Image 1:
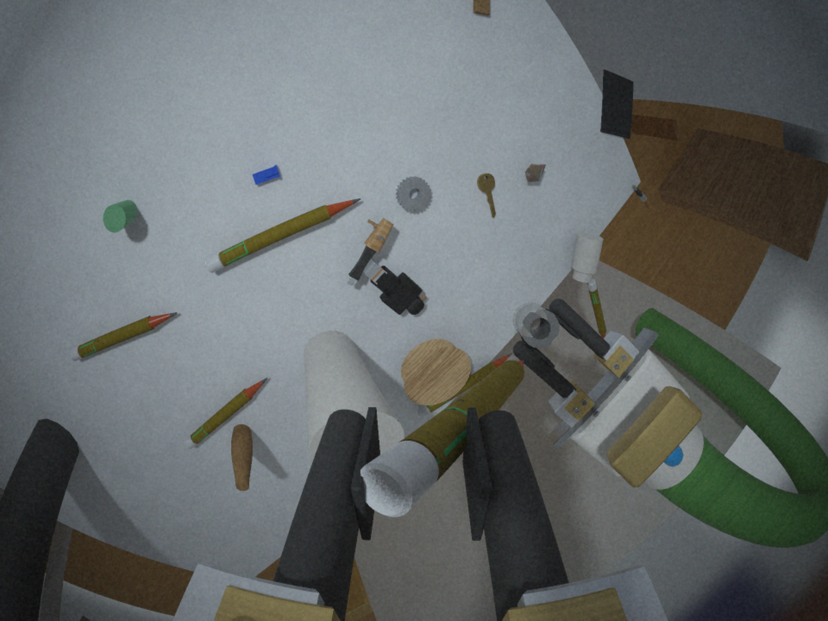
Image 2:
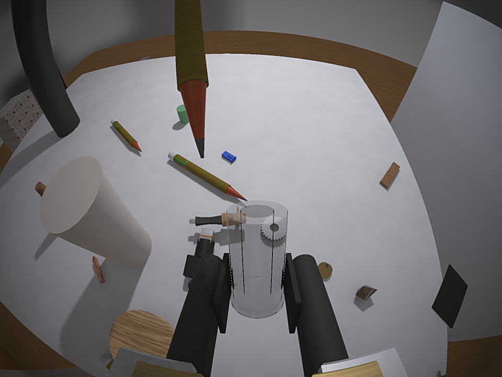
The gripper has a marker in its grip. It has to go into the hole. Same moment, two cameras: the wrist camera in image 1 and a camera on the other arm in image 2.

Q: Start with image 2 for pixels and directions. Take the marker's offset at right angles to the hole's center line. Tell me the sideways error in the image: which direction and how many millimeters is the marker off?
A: Left, 20.0 mm
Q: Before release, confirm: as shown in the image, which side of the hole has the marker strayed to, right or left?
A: Left
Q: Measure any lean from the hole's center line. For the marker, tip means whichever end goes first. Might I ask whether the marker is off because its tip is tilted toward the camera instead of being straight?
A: Yes
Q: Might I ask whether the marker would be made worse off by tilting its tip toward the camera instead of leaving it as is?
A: Yes
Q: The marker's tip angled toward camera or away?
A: toward
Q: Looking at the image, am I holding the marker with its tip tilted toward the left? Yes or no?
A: No
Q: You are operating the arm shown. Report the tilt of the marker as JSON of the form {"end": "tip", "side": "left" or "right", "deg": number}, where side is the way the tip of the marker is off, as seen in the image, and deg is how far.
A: {"end": "tip", "side": "right", "deg": 7.9}
